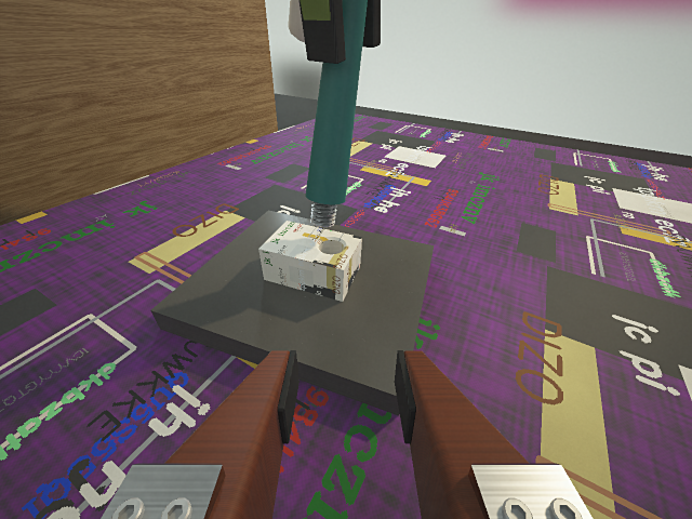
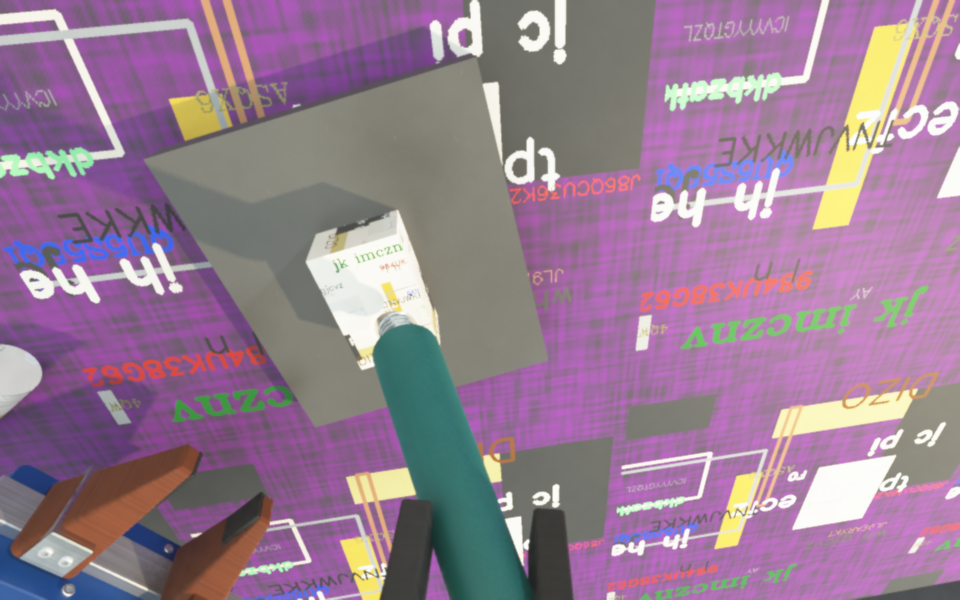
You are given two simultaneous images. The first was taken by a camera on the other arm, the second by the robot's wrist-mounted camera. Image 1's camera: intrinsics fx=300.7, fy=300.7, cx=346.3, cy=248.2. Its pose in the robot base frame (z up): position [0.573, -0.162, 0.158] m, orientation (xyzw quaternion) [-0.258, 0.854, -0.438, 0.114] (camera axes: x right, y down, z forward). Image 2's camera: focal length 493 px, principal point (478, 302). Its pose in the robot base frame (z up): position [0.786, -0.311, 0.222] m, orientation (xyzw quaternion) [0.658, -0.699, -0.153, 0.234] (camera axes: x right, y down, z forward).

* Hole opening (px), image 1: (331, 245)
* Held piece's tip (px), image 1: (322, 222)
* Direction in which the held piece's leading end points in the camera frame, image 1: [-0.15, 0.88, 0.44]
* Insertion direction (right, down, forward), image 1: [-0.03, 0.81, 0.59]
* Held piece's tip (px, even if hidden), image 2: (397, 327)
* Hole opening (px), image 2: (393, 329)
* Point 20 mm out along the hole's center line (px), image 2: (392, 357)
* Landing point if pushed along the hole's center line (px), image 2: (397, 311)
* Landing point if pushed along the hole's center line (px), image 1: (322, 238)
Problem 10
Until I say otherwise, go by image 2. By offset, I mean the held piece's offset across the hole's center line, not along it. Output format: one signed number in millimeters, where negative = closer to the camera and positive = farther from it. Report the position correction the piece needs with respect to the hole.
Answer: 9.4
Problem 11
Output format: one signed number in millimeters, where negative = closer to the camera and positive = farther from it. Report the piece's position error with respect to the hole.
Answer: -9.4
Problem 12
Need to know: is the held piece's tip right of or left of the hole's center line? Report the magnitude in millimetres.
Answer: 1.7 mm right
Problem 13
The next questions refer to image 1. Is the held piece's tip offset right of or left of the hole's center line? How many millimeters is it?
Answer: 5.6 mm left
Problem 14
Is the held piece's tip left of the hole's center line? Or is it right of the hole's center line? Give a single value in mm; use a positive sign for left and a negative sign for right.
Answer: 5.6
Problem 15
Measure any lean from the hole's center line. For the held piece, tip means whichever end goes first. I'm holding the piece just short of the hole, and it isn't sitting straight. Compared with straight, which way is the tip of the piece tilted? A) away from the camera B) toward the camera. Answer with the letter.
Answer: B
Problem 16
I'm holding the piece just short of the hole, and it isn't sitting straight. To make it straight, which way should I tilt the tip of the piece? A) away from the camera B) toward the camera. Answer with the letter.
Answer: A
